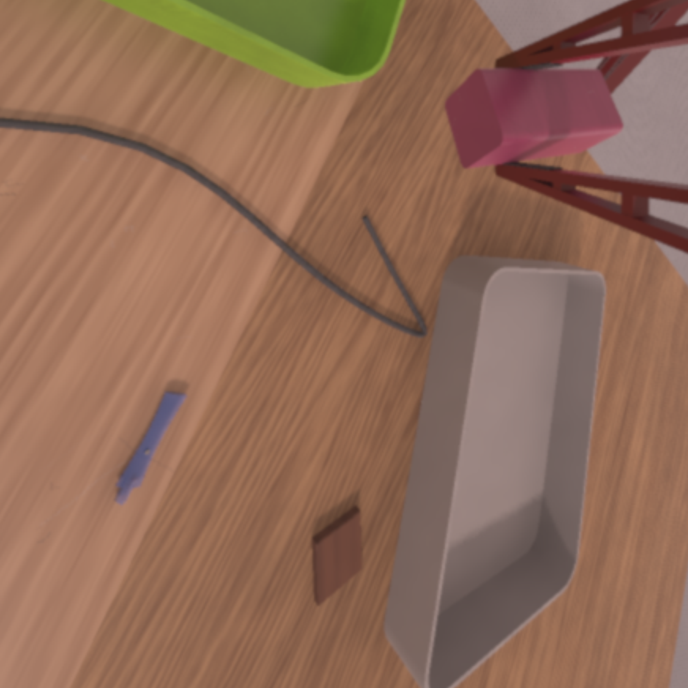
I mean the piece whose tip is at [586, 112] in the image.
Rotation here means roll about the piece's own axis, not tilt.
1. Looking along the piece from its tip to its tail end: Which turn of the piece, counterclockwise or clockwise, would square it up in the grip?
counterclockwise

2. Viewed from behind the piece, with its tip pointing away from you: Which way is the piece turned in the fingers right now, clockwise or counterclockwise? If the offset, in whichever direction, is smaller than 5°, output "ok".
counterclockwise

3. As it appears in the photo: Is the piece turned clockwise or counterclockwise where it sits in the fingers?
counterclockwise
